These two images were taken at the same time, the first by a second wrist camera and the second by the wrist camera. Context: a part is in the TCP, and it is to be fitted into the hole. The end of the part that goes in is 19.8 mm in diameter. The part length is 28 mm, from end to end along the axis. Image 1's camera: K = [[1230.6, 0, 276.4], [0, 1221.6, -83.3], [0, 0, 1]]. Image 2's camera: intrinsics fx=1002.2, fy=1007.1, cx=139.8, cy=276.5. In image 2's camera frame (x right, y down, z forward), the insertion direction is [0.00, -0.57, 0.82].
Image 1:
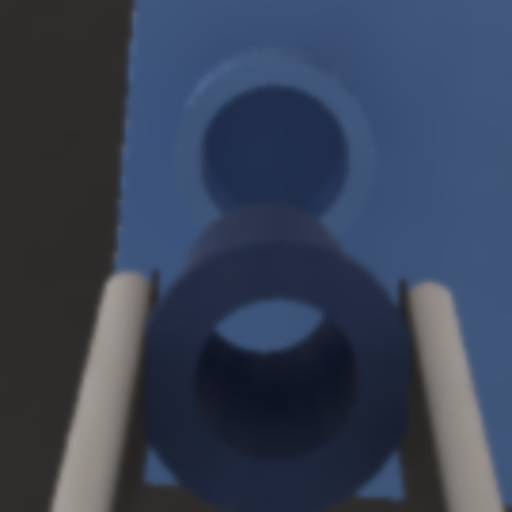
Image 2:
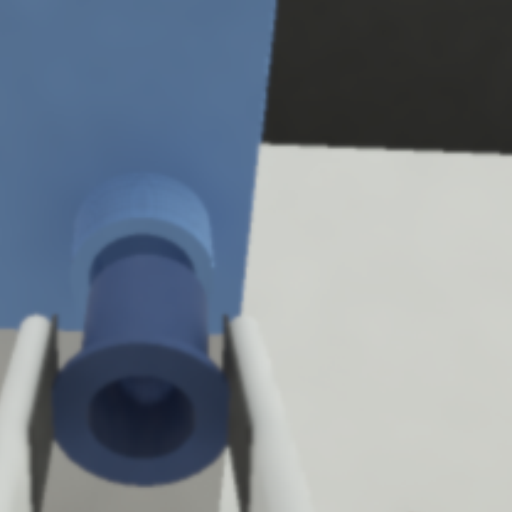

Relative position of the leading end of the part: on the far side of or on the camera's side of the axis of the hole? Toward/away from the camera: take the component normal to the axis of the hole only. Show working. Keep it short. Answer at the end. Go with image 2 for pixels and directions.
Leading end at [147, 305], hole at [142, 279]
Gap along the axis ≈ 22.7 mm
Pushed straight in, it lands at [147, 232]
Its miss has a component of 47.5 px towards the camera
Scale that way ≈ 4.49 px/mm
Offset = 47.5 / 4.49 = 10.6 mm
=> Camera's side
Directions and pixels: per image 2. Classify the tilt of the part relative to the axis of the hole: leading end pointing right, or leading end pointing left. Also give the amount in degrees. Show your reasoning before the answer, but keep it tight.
Leading end at [147, 305]
20 mm back along its center line: [143, 383]
If it were straight, that would be at [147, 386]
The difference has a component of 4.7 px left
At about 6.74 px/mm, that's 4.7 / 6.74 = 0.7 mm
Its tail end leans asin(0.7 / 20) = 2° that way, so its leading end points right
=> Right, 2°
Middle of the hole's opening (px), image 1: [274, 159]
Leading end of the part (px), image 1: [265, 286]
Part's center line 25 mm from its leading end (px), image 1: [275, 369]
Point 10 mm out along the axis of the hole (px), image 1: [275, 174]
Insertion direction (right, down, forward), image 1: [-0.01, 0.00, 1.00]
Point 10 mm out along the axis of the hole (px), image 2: [142, 311]
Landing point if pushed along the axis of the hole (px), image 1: [264, 236]
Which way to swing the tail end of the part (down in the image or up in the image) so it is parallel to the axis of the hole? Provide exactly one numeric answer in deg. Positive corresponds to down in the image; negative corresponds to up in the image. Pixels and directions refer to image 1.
-2
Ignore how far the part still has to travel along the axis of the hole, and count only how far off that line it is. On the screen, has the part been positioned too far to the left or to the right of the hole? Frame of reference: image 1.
It has been positioned too far to the left.
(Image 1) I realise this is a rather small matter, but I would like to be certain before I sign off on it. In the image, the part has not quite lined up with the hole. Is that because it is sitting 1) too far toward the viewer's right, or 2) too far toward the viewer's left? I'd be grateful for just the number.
2
